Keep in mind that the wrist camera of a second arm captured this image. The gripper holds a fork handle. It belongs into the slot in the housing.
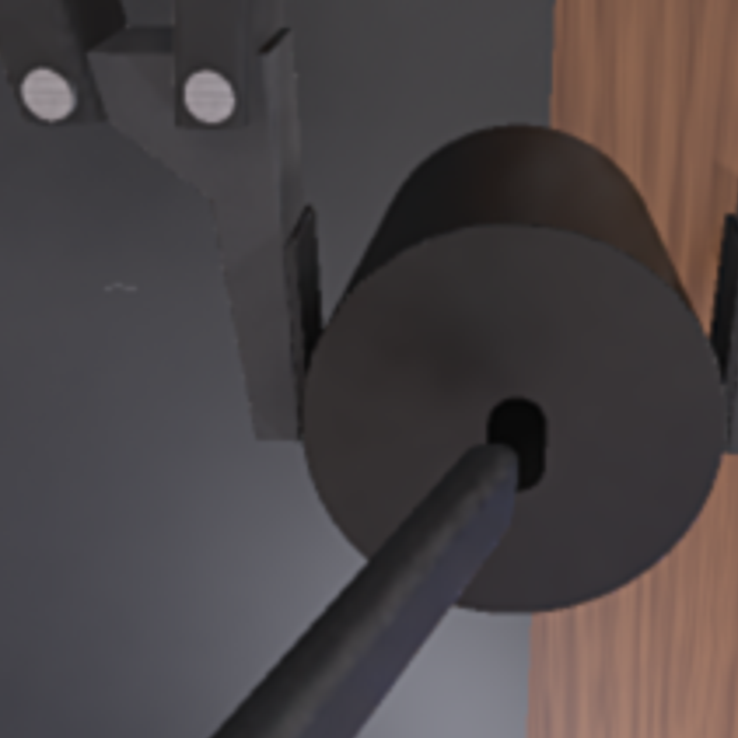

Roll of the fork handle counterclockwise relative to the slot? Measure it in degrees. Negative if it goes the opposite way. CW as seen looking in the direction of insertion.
-1
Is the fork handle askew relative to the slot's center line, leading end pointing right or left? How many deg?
right, 20°
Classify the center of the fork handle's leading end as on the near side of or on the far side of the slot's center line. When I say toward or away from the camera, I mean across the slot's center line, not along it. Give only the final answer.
near side
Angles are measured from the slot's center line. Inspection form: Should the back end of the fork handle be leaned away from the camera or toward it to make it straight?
The back end should be leaned 4° toward the camera.
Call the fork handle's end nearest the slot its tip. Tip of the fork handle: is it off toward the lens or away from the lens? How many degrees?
Toward the lens, 4°
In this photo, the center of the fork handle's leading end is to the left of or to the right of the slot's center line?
left
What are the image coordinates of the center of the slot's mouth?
[516, 445]
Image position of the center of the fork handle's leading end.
[502, 472]
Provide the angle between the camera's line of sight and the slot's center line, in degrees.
24°
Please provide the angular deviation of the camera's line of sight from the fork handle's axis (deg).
35°
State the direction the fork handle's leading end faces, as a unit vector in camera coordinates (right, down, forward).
[0.40, -0.43, 0.81]
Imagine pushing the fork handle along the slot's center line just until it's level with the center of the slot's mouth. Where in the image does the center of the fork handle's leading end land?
[505, 409]
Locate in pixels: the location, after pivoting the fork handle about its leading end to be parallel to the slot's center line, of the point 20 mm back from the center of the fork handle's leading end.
[497, 586]
